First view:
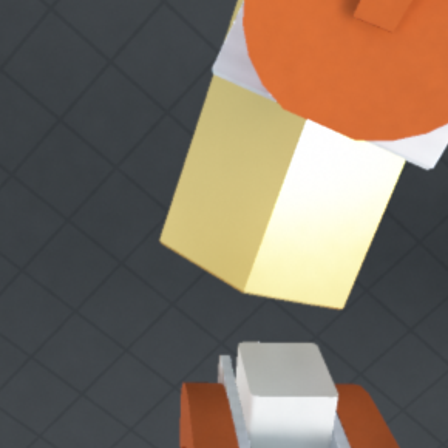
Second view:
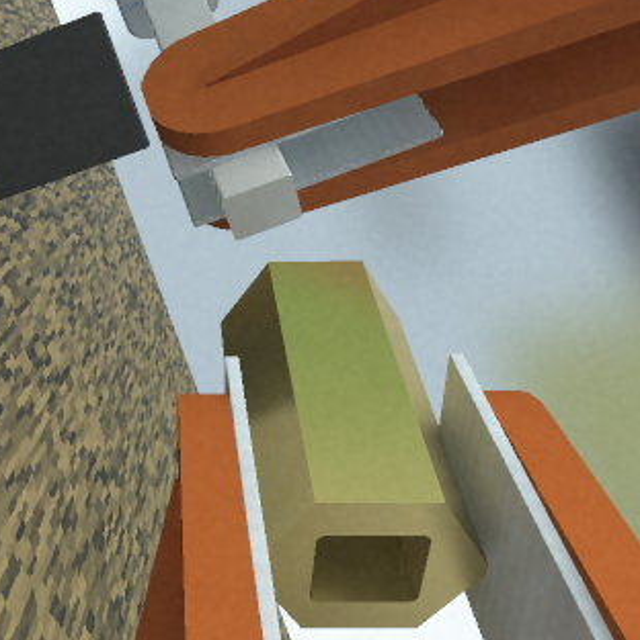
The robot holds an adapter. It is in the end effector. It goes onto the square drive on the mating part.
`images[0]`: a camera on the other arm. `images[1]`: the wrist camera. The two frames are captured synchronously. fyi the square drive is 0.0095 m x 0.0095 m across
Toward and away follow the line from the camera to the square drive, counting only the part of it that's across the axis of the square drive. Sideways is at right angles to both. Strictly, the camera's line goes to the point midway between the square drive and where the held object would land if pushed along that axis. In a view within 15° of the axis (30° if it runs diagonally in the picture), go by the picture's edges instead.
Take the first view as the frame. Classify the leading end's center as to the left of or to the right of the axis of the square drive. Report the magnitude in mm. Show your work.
Leading end at (250, 260), square drive at (285, 368)
Gap along the axis ≈ 14.3 mm
Pushed straight on, it lands at (242, 368)
Its miss has a component of 43.2 px left
Scale that way ≈ 9.01 px/mm
Offset = 43.2 / 9.01 = 4.8 mm
Answer: 4.8 mm left
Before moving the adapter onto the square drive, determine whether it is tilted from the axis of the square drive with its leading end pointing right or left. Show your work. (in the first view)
Leading end at (250, 260)
10 mm back along its center line: (282, 173)
If it were straight, that would be at (257, 174)
The difference has a component of 24.8 px right
At about 10.16 px/mm, that's 24.8 / 10.16 = 2.4 mm
Its rear end leans asin(2.4 / 10) = 14° that way, so its leading end points left
Answer: Left
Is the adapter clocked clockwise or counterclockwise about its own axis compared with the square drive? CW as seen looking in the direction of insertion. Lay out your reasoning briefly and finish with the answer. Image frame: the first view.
Across its leading end, its midline runs from (168, 230) to (338, 292)
Matched to the square drive, that would run from (167, 237) to (333, 283)
So it's rolled about 16° clockwise
Answer: Clockwise
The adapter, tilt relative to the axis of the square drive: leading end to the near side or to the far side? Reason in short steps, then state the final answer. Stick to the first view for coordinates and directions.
If it were straight, the adapter would be seen about 60° from end-on
It's seen about 73° from end-on
Its rear end leans 73 - 60 = 13° to the far side, so its leading end points to the near side
Answer: Near side
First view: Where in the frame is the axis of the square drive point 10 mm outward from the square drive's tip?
(293, 294)
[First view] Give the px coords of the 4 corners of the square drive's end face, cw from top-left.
(237, 342), (316, 342), (339, 397), (251, 396)
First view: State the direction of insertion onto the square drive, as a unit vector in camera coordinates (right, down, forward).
[0.03, 0.92, 0.40]
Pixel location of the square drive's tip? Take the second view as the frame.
(262, 208)
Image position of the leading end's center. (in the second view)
(309, 319)
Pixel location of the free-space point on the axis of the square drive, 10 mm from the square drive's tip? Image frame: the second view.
(289, 270)
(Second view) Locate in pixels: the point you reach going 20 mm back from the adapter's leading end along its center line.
(342, 457)
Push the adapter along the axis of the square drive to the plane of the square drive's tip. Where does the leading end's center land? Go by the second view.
(269, 230)
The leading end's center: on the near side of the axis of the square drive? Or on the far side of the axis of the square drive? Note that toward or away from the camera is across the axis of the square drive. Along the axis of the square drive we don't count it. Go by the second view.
Far side
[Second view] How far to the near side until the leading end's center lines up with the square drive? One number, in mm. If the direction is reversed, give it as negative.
4.9
